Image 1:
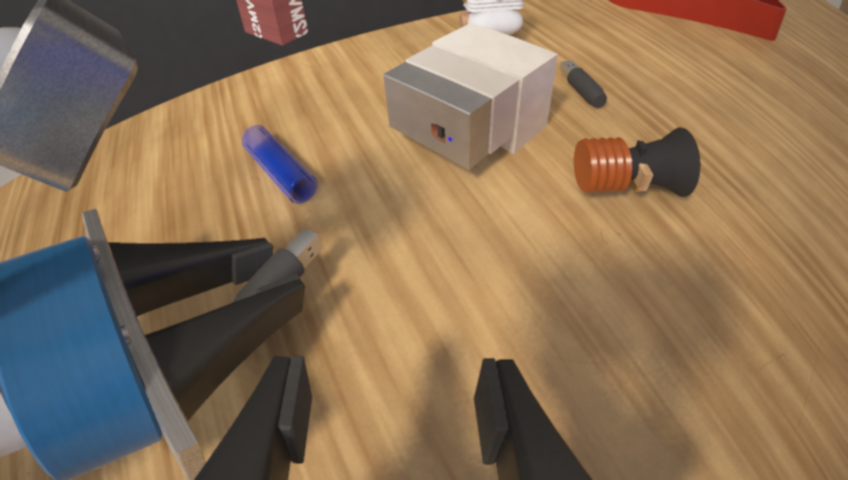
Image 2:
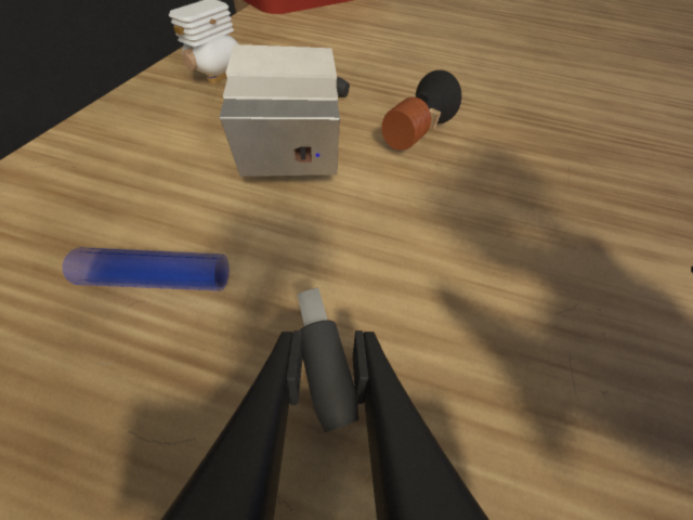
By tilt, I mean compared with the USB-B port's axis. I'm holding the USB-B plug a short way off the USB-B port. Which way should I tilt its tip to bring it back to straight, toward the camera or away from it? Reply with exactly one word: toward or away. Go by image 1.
toward
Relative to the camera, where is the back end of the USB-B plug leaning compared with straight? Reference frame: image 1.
Toward the camera
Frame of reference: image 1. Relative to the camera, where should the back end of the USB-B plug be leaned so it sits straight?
Away from the camera
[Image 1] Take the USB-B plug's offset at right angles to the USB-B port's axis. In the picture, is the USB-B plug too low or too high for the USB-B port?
It's too low in the picture.
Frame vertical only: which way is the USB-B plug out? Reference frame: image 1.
Toward the bottom
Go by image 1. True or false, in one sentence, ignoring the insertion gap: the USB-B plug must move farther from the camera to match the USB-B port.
False, it must not move farther from the camera.
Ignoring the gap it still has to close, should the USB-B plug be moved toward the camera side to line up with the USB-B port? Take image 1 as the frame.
Yes
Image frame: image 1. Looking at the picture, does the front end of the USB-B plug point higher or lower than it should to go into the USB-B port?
higher
